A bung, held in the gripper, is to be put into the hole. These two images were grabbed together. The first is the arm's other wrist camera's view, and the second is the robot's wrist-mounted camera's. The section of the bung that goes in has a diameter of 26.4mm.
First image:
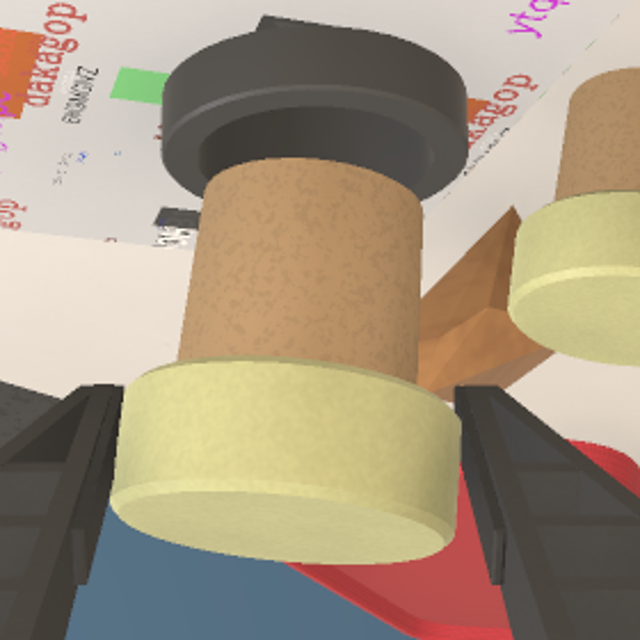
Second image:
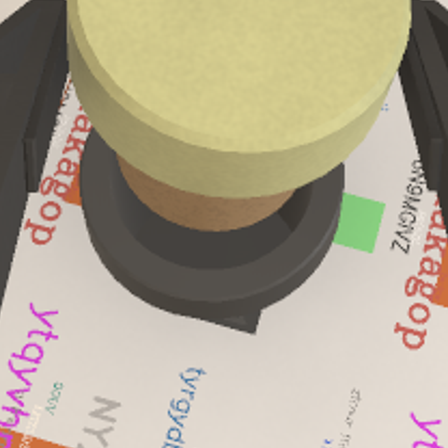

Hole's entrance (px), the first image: [314, 161]
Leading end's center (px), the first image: [313, 207]
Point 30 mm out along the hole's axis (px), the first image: [315, 417]
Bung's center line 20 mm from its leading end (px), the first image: [297, 374]
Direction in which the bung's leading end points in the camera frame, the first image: [0.09, -0.96, 0.28]
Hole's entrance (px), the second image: [211, 171]
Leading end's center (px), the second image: [212, 139]
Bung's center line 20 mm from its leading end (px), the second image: [226, 66]
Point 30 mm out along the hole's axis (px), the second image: [208, 62]
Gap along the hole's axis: 4 mm
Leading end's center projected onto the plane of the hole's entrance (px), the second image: [212, 153]
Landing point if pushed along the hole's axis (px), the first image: [313, 171]

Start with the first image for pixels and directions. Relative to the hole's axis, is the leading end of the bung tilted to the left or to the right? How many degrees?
5° right

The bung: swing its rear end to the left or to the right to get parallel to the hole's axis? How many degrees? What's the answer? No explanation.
5° right

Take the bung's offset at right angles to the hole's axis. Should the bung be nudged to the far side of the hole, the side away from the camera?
No

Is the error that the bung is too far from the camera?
Yes

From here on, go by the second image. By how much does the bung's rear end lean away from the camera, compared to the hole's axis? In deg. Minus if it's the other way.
0

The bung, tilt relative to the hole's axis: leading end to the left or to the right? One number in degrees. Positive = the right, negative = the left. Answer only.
-5
